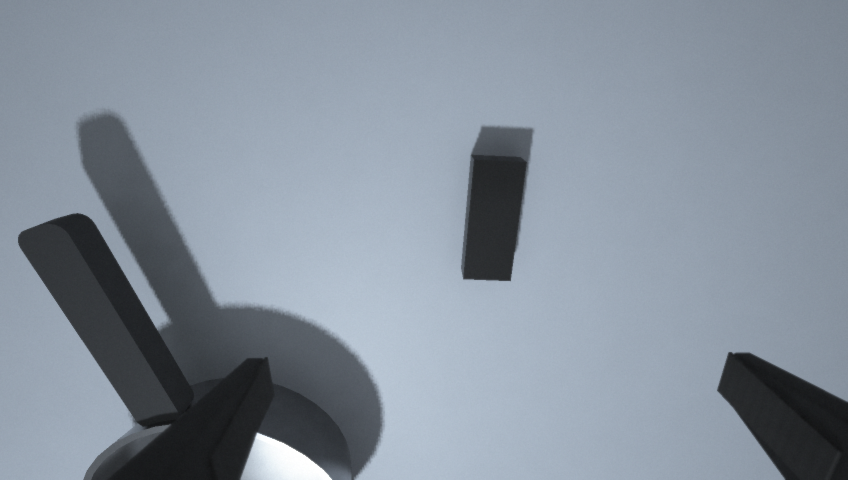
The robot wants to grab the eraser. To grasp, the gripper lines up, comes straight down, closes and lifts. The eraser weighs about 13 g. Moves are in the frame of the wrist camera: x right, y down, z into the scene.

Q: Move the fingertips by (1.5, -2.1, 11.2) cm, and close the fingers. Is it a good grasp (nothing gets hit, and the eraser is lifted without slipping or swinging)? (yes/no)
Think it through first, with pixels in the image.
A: Open fingertips: (383, 261) and (593, 259)
Their height above the table: 0.2 cm
Way in: clear.
The fingers overlap it by 1.0 cm from their tips.
Width at the pads: 2.2 cm
Once gripped, the pads press on it head-on.
Weight: about 13 g
Center of mass: (491, 219), 2.4 cm horizontally from the middle of where it's gripped
The pads can hold that.
Answer: yes
